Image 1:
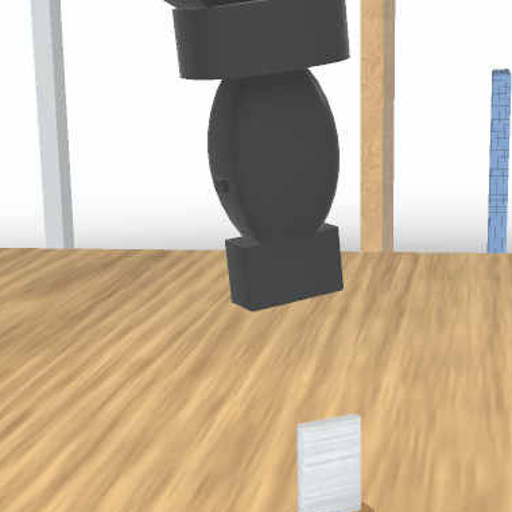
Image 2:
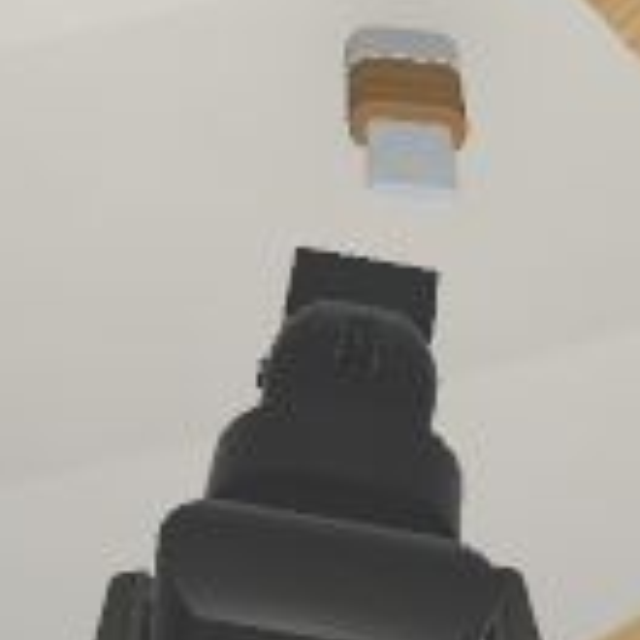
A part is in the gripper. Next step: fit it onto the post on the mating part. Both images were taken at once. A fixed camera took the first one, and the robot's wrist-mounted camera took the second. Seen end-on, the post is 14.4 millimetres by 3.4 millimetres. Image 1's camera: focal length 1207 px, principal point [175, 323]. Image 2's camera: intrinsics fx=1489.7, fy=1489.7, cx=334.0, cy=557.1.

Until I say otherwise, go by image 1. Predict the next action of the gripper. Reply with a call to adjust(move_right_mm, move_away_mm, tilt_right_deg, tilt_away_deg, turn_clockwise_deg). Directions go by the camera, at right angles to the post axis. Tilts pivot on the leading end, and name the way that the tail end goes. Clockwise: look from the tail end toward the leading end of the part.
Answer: adjust(7.9, 3.5, 5, 3, -2)

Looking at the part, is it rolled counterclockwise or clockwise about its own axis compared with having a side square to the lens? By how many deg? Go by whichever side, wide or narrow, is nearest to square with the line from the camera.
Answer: counterclockwise, 26 degrees

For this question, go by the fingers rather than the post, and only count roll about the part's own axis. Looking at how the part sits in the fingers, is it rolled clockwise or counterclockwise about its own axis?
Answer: clockwise
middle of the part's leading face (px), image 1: [287, 296]
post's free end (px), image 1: [329, 421]
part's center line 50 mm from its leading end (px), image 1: [261, 32]
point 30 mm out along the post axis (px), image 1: [328, 275]
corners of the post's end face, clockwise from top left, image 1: [294, 424], [354, 413], [363, 418], [303, 429]
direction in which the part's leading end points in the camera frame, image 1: [0.12, 0.95, 0.28]
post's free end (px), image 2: [413, 195]
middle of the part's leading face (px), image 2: [362, 284]
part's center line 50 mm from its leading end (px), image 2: [330, 525]
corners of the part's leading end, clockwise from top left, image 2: [296, 244], [439, 269], [426, 323], [288, 298]
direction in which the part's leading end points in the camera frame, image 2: [0.09, -0.70, 0.71]
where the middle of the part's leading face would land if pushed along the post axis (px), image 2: [359, 184]
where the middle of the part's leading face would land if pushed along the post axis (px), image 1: [289, 427]

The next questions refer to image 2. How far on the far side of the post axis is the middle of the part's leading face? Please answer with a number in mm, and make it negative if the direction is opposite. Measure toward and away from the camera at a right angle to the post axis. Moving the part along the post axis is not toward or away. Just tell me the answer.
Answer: -2.6

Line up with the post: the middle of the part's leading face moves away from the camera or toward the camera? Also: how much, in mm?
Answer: away, 2.6 mm
